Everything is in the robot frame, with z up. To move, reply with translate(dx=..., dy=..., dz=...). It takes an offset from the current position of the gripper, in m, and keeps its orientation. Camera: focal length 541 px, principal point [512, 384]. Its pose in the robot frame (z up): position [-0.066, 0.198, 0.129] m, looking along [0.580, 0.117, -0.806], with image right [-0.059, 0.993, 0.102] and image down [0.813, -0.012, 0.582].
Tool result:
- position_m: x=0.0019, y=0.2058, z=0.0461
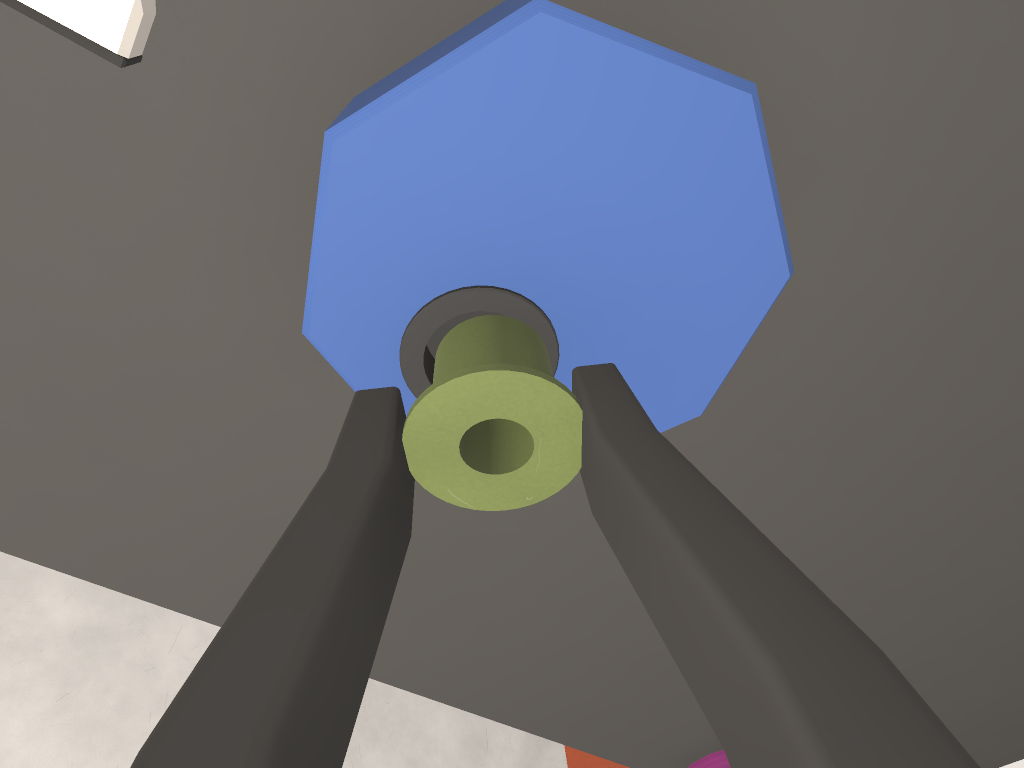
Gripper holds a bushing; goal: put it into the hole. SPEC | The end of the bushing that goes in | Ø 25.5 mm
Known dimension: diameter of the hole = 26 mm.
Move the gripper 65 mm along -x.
translate(dx=-0.0650, dy=0.0000, dz=0.0000)

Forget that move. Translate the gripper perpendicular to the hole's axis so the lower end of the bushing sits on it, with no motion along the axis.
translate(dx=0.0006, dy=-0.0024, dz=0.0000)
